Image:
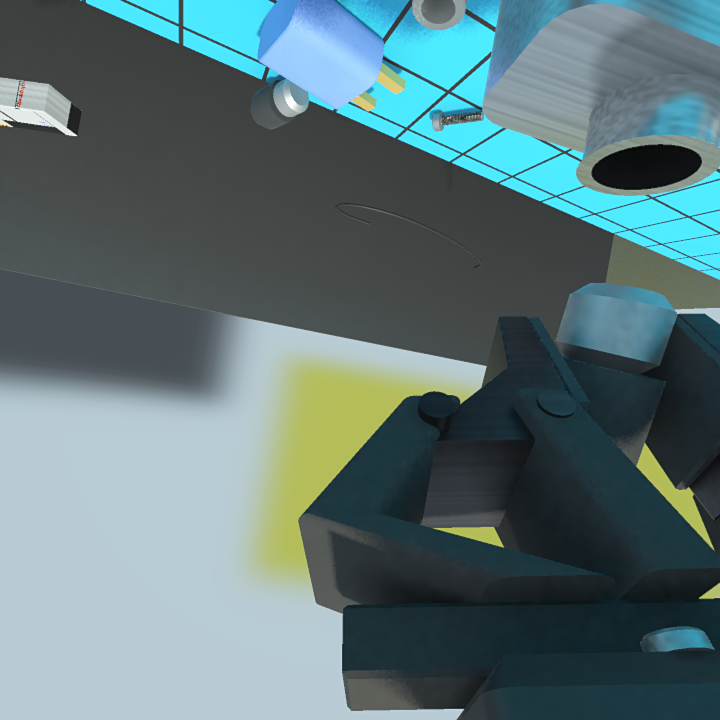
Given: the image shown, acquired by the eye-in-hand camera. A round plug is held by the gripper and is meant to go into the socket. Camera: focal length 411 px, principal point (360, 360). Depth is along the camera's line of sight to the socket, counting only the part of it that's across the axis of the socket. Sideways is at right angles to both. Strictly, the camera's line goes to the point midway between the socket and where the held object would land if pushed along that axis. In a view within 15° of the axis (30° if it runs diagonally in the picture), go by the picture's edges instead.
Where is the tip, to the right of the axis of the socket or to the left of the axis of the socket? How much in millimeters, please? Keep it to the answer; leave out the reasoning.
1 mm right
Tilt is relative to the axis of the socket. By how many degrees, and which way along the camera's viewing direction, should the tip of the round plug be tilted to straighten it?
6° away from the camera
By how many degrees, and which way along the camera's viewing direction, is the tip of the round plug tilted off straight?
6° toward the camera
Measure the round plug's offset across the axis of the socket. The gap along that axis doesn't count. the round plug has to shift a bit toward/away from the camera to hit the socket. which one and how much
away, 5 mm
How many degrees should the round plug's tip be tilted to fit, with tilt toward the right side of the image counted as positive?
-7°
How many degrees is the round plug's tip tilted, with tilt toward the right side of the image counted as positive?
7°
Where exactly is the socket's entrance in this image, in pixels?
(643, 169)
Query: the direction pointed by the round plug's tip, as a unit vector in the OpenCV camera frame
[0.23, -0.96, -0.15]
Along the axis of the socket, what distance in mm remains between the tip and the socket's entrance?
25 mm
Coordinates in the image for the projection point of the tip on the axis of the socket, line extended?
(620, 296)
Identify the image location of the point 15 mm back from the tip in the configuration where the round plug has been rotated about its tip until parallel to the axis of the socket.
(610, 372)
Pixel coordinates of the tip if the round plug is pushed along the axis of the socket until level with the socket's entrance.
(649, 154)
